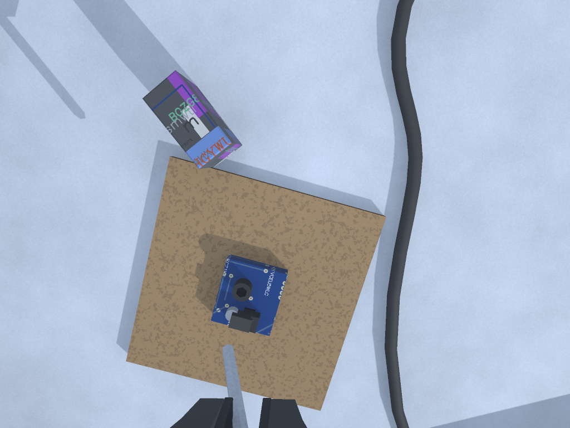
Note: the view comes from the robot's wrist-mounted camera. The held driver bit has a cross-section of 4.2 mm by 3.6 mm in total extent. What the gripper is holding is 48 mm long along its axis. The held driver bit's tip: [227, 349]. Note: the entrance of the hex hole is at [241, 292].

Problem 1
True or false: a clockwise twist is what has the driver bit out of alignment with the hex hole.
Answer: False

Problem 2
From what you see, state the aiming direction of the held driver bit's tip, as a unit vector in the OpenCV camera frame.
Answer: [-0.27, -0.23, 0.93]

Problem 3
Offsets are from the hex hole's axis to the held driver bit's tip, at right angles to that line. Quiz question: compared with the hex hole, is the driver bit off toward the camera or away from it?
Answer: Away from it

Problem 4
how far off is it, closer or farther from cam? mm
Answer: farther, 5.3 mm

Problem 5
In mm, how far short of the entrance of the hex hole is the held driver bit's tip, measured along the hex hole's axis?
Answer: 34.4 mm

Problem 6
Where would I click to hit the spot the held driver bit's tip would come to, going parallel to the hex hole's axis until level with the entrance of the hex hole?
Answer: [241, 304]

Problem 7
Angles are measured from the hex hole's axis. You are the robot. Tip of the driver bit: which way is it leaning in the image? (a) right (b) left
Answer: b

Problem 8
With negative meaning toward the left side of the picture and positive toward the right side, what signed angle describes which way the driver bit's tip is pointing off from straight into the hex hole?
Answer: -17°

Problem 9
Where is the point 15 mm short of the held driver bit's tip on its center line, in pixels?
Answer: [232, 380]
